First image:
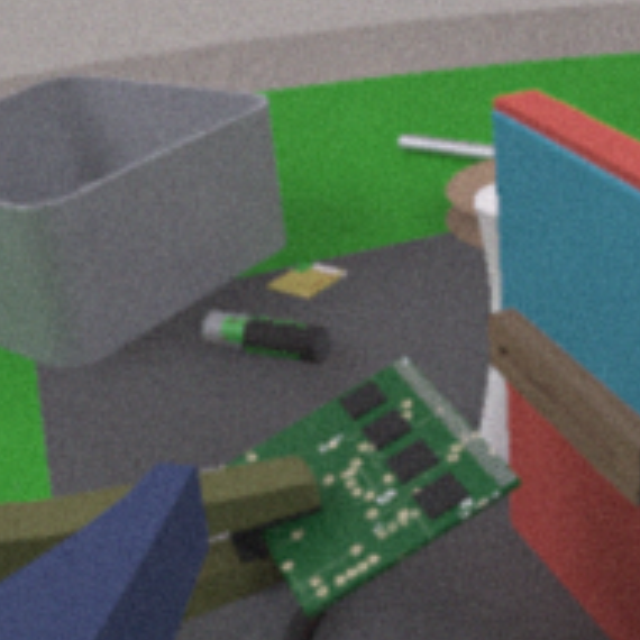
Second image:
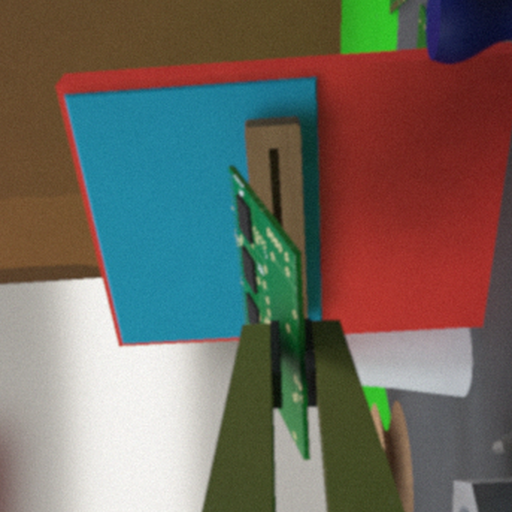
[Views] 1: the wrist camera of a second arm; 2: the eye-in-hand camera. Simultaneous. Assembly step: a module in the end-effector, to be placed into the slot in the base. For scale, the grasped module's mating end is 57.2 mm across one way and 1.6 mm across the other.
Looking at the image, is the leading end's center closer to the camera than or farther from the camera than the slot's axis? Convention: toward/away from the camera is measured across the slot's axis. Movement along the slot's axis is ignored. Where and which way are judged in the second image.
closer

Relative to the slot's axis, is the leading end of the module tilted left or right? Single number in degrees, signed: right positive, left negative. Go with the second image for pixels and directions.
-17

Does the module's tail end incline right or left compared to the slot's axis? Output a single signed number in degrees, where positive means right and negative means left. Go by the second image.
+17

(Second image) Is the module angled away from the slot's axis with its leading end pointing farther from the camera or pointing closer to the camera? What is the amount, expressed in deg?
2 degrees farther

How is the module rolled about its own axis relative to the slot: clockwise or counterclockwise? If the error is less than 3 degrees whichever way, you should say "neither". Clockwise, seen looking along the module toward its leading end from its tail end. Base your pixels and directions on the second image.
neither
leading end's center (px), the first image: [459, 414]
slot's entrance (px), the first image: [557, 402]
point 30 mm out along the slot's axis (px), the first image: [442, 438]
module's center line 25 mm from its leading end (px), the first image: [361, 475]
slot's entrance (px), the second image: [278, 238]
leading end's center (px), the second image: [240, 264]
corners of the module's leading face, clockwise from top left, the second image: [228, 169], [234, 168], [251, 345], [246, 346]
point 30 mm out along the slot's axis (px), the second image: [280, 289]
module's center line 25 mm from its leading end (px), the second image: [268, 310]
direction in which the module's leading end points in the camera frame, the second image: [-0.30, -0.55, 0.78]
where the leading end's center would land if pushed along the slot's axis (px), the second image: [243, 217]
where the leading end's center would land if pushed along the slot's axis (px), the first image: [573, 379]

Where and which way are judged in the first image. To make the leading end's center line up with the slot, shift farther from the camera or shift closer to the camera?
farther

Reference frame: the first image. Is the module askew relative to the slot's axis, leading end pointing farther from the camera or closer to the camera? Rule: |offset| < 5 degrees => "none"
closer

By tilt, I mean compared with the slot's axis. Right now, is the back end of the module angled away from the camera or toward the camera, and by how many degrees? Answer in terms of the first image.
Away from the camera, 10 degrees
